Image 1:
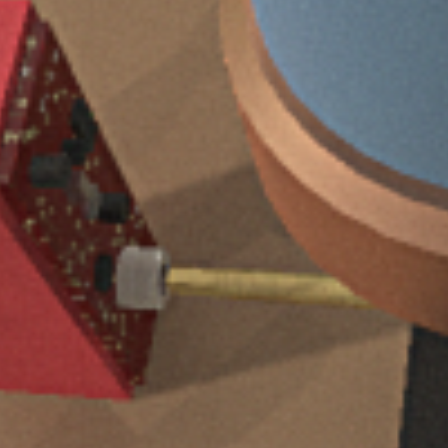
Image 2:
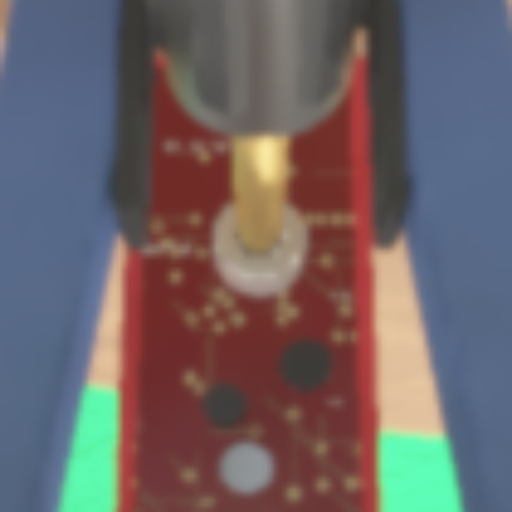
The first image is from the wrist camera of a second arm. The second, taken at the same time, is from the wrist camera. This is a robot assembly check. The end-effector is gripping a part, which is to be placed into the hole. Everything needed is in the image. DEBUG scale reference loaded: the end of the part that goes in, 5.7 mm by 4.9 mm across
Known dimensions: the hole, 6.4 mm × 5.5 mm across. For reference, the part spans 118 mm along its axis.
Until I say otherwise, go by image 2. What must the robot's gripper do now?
It's lined up and straight, so guide it straight in.
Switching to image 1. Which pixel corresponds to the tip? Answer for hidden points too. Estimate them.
(169, 279)
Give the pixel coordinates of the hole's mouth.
(163, 279)
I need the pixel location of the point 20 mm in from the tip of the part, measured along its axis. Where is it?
(272, 286)
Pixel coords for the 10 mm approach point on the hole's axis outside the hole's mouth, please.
(215, 283)
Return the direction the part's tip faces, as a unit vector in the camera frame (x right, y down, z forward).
[-0.99, -0.09, 0.05]
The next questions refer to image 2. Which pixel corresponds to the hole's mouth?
(260, 235)
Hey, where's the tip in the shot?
(259, 233)
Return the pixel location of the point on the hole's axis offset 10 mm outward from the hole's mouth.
(260, 210)
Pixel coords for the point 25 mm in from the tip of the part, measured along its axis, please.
(259, 163)
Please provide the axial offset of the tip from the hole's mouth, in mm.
1
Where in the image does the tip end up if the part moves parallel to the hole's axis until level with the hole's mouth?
(259, 235)
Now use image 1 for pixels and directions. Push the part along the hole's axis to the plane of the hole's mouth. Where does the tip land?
(163, 279)
